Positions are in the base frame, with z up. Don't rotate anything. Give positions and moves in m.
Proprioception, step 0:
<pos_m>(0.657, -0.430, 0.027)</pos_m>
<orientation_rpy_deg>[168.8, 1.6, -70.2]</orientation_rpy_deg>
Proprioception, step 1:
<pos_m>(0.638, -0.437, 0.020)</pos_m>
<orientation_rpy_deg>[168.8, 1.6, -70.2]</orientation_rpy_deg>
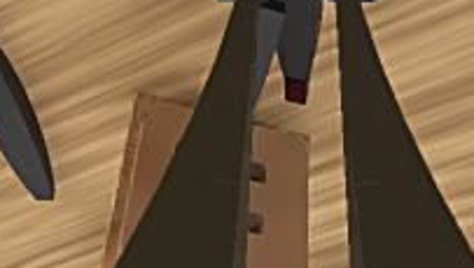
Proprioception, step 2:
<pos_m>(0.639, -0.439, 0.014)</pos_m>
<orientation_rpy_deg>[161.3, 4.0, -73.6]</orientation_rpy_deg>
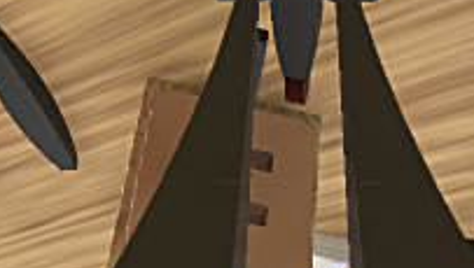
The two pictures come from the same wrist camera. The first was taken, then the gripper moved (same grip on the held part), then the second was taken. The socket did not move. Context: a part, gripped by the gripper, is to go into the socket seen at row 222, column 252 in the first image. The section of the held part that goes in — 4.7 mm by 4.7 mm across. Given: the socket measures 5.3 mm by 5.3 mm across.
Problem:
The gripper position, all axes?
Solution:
(0.639, -0.439, 0.014)
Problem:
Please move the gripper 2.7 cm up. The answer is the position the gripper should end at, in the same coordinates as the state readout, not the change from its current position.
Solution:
(0.639, -0.439, 0.041)
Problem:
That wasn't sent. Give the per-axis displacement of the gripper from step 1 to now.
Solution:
(0.001, -0.002, -0.006)
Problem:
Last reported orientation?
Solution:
[161.3, 4.0, -73.6]
